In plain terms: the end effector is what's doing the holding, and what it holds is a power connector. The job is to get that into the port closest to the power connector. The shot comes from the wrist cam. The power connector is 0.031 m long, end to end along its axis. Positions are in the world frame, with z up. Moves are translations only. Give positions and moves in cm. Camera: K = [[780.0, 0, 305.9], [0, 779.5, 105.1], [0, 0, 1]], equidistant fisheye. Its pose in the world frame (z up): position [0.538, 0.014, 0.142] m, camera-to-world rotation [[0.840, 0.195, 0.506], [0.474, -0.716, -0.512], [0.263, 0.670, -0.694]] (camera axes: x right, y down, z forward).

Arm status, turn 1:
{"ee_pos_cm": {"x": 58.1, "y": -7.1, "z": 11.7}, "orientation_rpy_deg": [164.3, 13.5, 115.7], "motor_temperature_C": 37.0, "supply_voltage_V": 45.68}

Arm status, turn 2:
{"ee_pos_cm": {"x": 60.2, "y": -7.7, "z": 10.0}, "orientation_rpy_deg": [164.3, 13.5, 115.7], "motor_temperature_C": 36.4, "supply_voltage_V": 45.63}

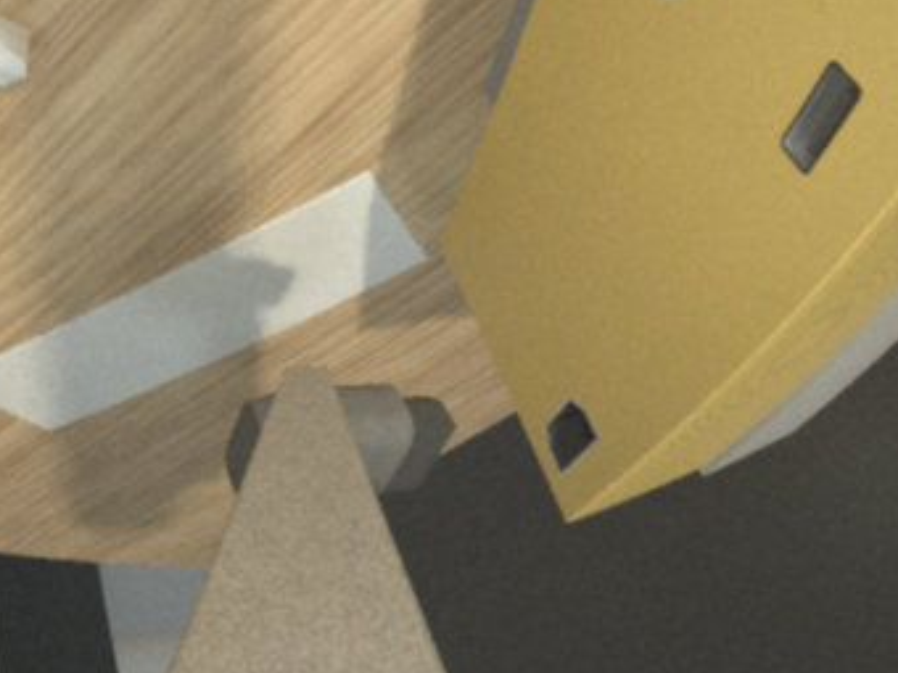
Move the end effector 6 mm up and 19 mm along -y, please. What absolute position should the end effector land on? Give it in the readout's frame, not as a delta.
{"x": 60.2, "y": -9.6, "z": 10.6}
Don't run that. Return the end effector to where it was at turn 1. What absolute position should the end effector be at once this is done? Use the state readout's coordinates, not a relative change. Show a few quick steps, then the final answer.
Now at {"x": 60.2, "y": -7.7, "z": 10.0}
Move by {"x": -2.1, "y": 0.6, "z": 1.7}
x: 60.2 - 2.1 = 58.1
y: -7.7 + 0.6 = -7.1
z: 10.0 + 1.7 = 11.7
So: {"x": 58.1, "y": -7.1, "z": 11.7}
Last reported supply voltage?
45.63 V
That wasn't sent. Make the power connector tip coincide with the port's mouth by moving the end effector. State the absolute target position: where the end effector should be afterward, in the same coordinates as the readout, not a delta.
{"x": 63.1, "y": -7.3, "z": 10.4}
